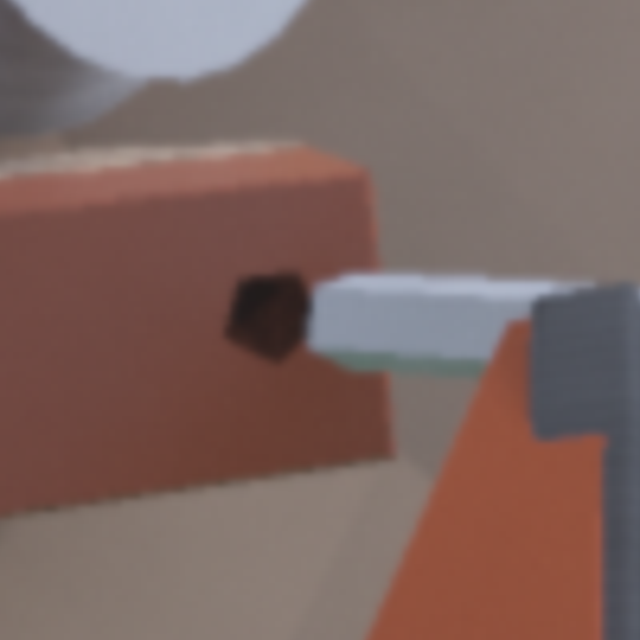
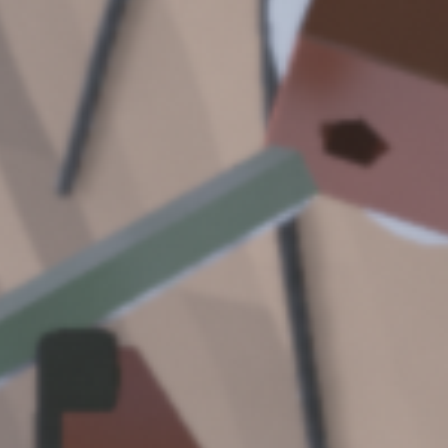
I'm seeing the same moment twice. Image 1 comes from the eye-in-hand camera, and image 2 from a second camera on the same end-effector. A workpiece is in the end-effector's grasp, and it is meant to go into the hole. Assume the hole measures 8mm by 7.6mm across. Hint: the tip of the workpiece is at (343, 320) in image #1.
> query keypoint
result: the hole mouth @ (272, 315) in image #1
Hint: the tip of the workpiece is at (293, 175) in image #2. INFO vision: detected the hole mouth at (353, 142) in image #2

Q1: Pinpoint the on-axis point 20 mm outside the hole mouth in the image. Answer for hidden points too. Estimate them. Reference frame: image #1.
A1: (305, 345)
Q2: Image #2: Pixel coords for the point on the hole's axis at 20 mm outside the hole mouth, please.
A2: (301, 291)
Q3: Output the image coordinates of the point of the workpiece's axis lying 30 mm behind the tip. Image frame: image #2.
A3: (59, 309)
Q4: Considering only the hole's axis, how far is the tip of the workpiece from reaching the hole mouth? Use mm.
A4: 6.8 mm
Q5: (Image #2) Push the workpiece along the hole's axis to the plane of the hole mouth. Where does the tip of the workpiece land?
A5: (311, 127)
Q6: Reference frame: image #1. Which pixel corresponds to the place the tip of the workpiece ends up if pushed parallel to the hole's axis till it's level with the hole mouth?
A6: (330, 310)
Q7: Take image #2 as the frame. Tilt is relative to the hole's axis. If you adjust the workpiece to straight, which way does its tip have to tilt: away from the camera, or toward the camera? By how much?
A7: Toward the camera, 2 degrees
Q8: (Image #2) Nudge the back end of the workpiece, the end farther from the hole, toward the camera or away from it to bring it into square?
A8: Away from it
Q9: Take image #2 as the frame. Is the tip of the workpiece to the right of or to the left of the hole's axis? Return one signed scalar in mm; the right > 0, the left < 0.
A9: -4.7
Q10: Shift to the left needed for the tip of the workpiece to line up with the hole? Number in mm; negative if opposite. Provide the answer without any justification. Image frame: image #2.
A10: -4.7
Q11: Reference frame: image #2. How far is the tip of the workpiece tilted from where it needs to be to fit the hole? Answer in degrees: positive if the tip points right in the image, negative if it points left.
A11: +34°
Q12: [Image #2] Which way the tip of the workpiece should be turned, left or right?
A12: It should be turned to the left.
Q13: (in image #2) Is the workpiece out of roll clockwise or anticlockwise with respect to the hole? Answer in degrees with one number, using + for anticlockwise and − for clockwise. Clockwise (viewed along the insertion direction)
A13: 3
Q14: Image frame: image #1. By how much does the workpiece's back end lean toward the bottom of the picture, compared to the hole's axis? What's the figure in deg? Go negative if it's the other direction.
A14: -1
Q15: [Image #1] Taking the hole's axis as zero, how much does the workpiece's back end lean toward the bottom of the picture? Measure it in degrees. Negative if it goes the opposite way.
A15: -1
